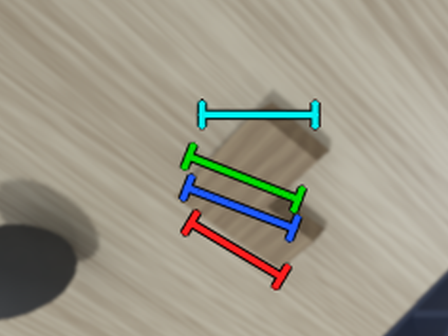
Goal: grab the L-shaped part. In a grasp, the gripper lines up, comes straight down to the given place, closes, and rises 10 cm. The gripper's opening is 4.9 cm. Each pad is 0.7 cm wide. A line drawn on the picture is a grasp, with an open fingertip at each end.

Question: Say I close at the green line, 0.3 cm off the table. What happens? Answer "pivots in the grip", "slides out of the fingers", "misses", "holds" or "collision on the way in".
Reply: holds
